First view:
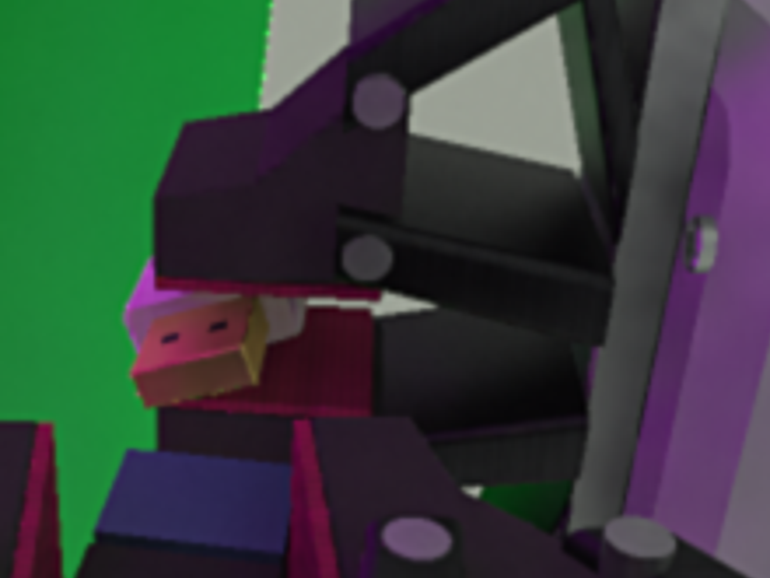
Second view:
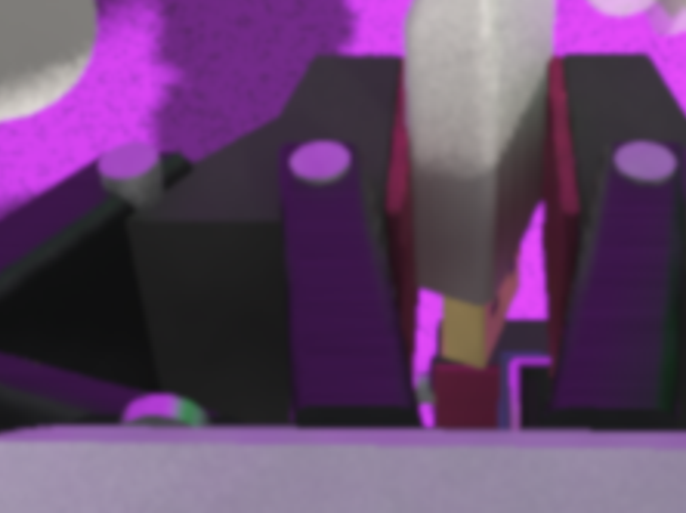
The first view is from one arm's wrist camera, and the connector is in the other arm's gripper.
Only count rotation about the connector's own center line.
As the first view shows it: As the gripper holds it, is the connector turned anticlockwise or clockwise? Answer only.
anticlockwise
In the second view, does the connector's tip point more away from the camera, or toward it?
away
